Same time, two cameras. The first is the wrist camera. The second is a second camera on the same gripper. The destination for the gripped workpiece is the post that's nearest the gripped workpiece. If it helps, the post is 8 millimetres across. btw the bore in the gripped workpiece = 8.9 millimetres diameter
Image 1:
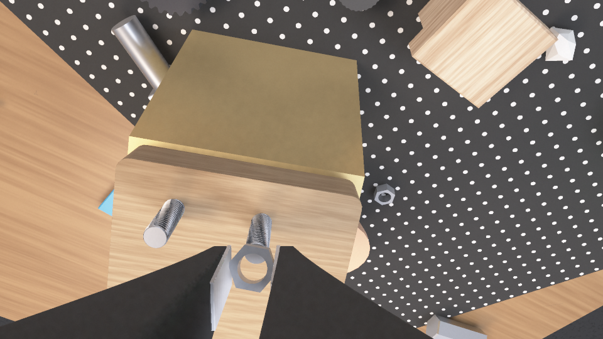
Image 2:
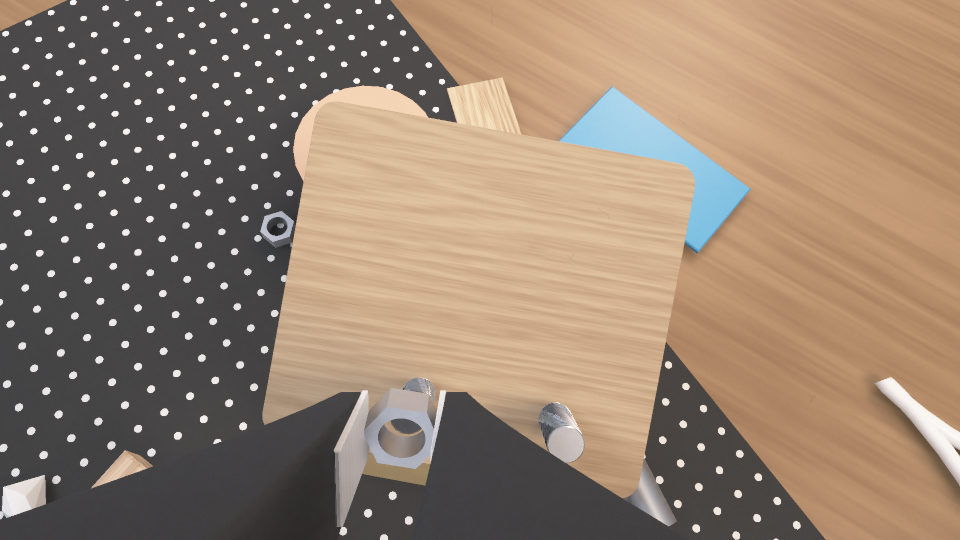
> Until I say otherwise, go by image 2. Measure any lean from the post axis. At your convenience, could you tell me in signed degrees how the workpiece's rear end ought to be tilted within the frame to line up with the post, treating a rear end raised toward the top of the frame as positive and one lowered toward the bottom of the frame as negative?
+22°

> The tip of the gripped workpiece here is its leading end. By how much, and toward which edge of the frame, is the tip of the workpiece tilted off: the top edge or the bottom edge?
22° toward the top edge

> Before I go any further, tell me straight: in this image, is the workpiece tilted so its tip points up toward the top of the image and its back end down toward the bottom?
Yes

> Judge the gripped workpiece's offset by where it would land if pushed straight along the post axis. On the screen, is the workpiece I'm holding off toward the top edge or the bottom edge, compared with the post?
top

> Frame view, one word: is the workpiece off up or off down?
up

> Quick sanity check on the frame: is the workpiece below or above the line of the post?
Above
